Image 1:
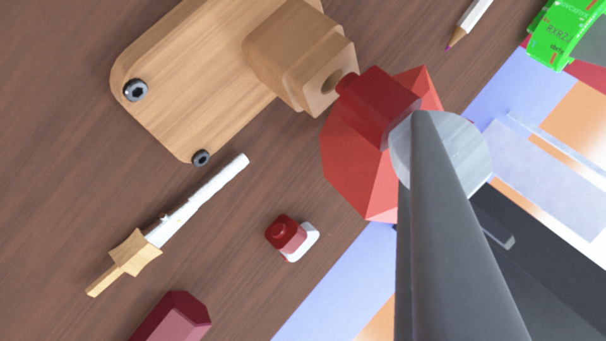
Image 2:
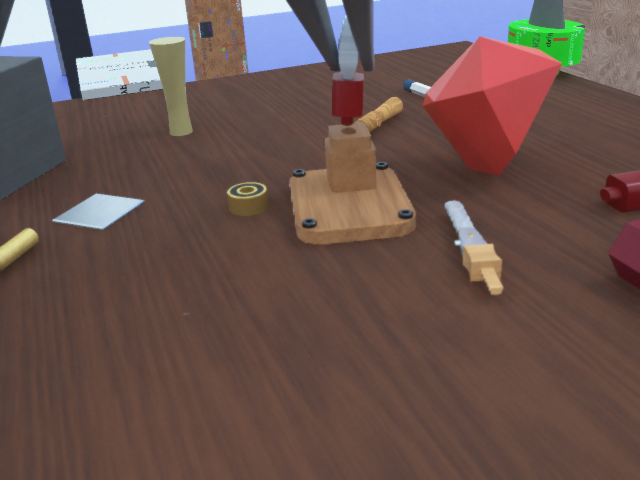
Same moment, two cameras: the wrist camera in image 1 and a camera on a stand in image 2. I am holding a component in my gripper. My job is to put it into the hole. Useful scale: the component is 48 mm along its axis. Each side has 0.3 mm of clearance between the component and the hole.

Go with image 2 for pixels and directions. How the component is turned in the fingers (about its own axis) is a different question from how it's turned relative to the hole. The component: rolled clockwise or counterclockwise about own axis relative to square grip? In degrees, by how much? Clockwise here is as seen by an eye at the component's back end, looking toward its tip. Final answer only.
counterclockwise, 10°

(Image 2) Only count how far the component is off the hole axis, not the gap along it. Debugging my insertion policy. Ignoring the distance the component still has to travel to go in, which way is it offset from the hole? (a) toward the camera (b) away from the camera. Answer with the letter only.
b

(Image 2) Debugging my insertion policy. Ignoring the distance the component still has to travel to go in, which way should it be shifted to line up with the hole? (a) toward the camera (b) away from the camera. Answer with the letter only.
a

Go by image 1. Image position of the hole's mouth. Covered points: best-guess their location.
(332, 81)

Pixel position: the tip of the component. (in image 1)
(344, 81)

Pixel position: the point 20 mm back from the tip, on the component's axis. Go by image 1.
(395, 121)

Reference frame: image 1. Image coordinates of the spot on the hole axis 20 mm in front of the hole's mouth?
(382, 119)

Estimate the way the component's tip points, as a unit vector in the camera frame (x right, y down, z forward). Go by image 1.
[-0.68, -0.62, 0.38]

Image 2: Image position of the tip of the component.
(347, 123)

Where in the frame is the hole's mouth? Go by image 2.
(349, 130)

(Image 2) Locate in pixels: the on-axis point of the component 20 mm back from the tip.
(348, 80)

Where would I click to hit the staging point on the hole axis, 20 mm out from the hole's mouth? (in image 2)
(347, 88)

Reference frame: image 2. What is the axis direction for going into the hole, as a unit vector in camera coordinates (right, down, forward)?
[0.05, 0.89, 0.46]

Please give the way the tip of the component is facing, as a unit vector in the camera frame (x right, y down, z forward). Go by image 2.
[-0.01, 0.89, 0.45]

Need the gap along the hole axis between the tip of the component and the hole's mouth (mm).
3 mm

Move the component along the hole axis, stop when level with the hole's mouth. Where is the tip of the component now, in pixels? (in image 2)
(347, 129)

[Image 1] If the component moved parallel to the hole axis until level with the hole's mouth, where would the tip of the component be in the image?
(337, 76)

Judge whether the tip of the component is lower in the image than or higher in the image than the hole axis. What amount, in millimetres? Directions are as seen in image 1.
higher, 2 mm

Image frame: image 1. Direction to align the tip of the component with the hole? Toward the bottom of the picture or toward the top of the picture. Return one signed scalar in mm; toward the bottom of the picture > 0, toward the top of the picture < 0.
2

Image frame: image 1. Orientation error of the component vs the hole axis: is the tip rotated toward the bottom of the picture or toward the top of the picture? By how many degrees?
up, 1°
